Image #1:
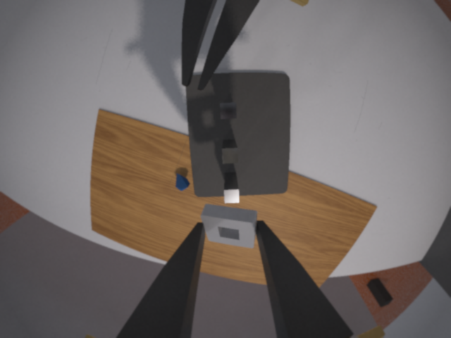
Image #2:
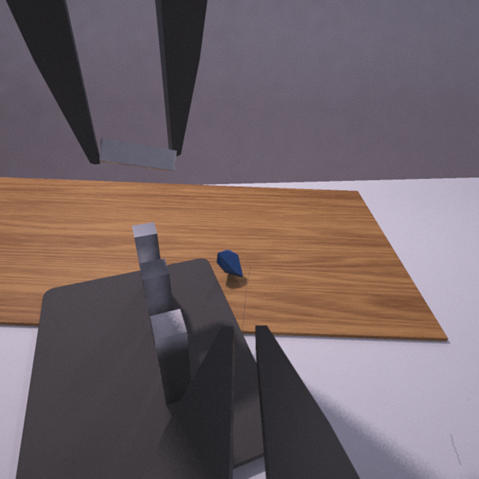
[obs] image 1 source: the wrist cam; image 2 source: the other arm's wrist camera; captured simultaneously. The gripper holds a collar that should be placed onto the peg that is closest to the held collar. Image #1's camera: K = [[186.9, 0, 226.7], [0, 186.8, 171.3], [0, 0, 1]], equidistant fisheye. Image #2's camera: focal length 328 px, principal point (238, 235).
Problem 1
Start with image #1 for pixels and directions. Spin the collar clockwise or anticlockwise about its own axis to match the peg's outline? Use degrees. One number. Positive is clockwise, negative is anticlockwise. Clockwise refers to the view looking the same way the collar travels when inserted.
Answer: 0

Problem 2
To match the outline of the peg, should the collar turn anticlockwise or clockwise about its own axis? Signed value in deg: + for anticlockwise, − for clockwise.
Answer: 0

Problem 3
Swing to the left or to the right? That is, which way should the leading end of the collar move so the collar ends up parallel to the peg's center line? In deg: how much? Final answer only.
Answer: Left, 15°

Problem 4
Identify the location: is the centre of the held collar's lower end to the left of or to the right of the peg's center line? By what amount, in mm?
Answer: Left, 0.7 mm

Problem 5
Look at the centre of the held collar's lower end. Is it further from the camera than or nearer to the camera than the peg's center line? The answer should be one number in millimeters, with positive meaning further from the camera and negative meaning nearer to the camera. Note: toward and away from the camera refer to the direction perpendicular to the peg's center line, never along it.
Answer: +1.5

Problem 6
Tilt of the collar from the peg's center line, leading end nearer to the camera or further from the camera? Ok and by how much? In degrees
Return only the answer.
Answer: Nearer, 23°

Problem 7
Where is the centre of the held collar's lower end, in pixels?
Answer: (232, 221)

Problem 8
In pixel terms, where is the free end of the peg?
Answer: (231, 196)

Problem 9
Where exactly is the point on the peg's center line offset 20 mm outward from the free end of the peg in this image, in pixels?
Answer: (232, 206)

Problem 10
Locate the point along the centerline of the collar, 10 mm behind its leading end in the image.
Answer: (229, 233)

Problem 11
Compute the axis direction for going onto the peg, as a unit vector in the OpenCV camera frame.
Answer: [0.00, -0.31, 0.95]

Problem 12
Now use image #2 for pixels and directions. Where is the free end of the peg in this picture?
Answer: (144, 229)

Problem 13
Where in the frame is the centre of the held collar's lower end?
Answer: (135, 166)

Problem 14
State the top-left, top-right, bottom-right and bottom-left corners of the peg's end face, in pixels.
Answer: (131, 225), (153, 222), (157, 233), (134, 237)

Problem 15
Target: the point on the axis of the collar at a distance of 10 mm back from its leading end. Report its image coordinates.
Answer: (137, 147)

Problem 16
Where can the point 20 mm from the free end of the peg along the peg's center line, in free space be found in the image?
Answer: (139, 201)

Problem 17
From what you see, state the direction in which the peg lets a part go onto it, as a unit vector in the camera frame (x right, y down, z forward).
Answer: [-0.03, 0.82, 0.57]

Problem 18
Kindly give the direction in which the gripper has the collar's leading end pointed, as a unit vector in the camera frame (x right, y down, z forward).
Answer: [-0.13, 0.98, 0.14]

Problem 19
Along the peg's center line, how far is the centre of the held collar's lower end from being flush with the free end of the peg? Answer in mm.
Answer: 40.9 mm

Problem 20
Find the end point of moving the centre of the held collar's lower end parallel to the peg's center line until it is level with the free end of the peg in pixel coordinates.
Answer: (145, 228)

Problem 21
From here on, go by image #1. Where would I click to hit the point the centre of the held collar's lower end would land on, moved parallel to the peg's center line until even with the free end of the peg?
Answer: (230, 197)
